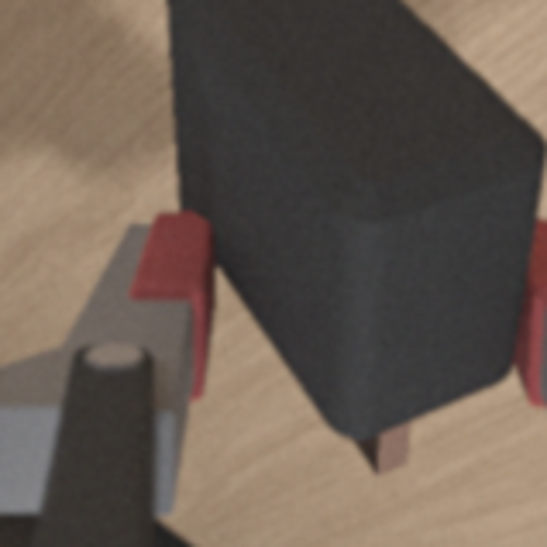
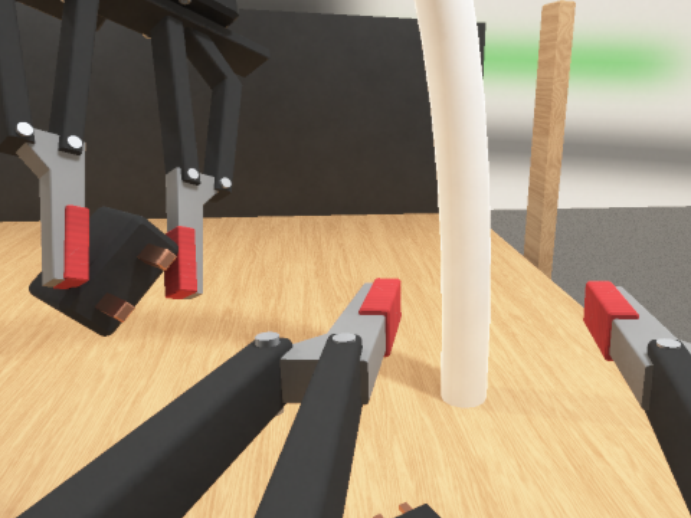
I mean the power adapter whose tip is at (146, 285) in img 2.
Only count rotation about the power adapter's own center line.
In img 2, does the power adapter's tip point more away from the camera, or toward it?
toward
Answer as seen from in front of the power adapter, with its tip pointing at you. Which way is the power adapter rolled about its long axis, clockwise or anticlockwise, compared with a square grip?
clockwise
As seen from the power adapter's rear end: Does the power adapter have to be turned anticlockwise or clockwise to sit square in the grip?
clockwise
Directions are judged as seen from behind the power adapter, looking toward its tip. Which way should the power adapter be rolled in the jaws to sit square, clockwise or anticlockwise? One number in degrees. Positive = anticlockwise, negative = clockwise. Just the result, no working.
-28
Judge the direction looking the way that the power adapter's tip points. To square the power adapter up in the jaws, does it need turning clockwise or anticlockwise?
clockwise
